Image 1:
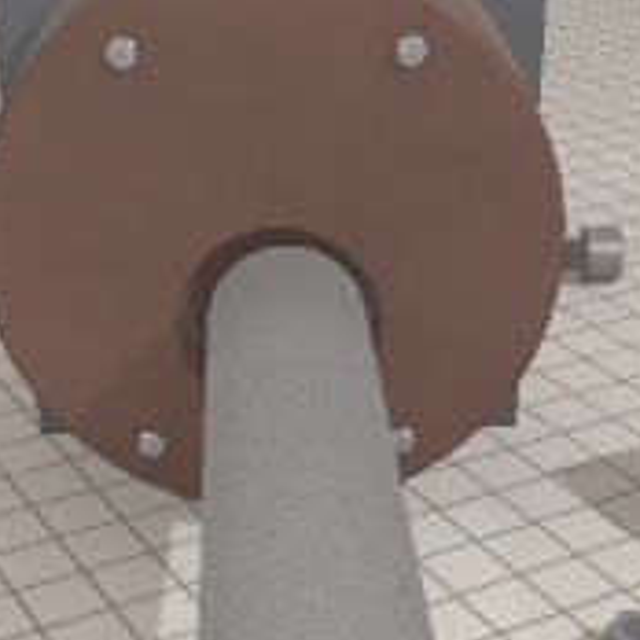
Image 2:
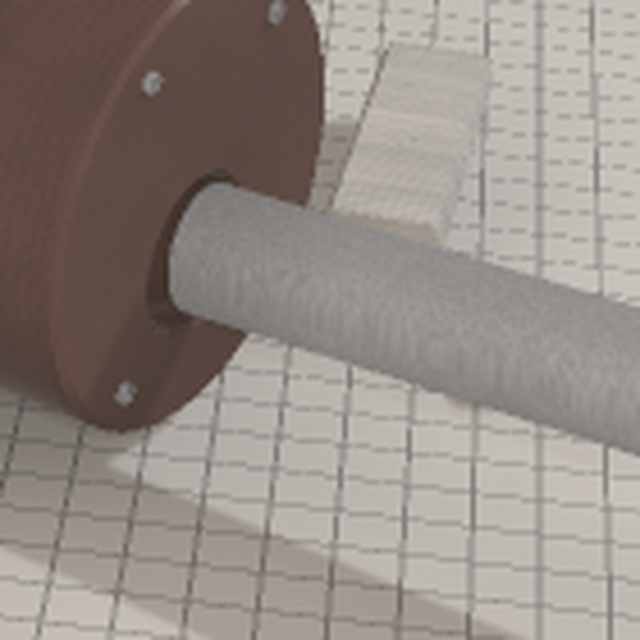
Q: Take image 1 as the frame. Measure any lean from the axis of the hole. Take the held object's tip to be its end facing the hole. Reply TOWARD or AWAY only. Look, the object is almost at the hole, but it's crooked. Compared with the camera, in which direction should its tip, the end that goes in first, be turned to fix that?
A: TOWARD
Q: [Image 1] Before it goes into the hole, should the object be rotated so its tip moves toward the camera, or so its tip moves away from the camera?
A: It should be rotated so its tip moves toward the camera.
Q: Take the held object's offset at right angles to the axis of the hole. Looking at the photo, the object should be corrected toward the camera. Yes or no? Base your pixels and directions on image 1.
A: No
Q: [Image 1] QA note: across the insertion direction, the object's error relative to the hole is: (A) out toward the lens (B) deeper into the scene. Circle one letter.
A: A
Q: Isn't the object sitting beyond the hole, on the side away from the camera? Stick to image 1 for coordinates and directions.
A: No
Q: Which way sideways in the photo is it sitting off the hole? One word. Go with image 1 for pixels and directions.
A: right
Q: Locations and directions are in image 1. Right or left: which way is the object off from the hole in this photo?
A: It's off to the right.
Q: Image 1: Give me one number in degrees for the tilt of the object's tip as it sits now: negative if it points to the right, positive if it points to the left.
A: +2°
